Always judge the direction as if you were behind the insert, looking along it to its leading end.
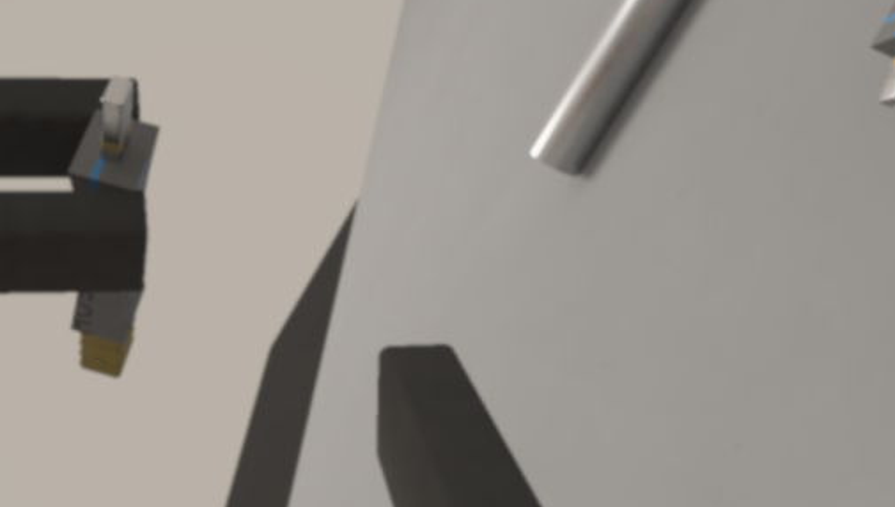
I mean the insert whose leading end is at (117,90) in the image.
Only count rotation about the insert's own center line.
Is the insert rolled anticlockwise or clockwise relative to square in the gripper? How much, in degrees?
20° anticlockwise
